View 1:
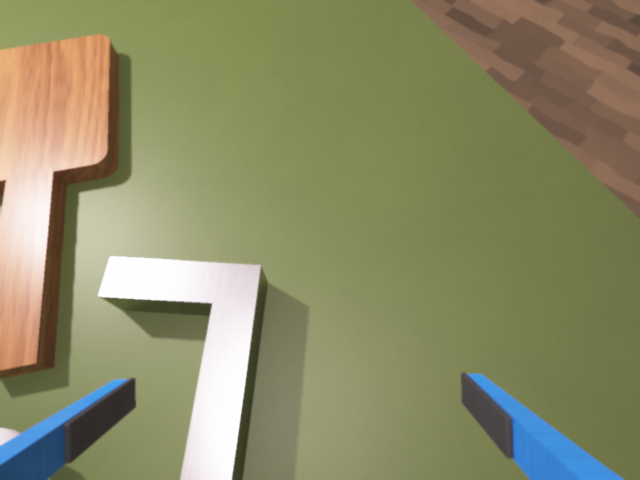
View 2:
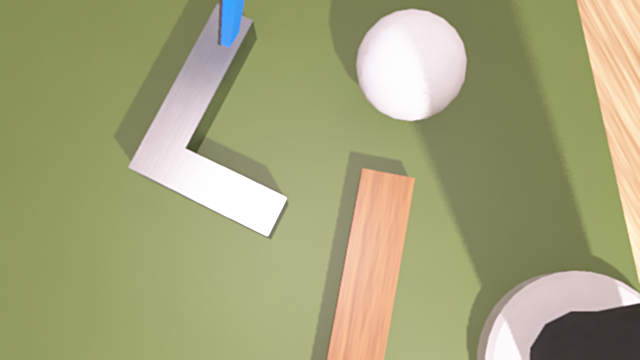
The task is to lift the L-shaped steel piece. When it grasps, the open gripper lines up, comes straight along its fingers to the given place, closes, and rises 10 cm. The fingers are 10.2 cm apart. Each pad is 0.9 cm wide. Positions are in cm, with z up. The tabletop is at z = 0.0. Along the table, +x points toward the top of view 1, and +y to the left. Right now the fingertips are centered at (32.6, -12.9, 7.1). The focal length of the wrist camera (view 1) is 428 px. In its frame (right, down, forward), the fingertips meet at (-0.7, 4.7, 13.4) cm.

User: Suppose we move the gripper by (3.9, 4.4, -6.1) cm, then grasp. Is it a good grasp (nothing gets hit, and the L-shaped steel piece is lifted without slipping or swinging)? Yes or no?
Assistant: Yes

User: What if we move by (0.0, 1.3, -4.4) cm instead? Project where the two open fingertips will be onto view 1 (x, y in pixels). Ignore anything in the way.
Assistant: (150, 403) and (399, 400)

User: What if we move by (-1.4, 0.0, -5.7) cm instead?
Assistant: (186, 440) and (429, 438)

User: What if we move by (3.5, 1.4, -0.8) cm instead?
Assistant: (125, 295) and (403, 289)
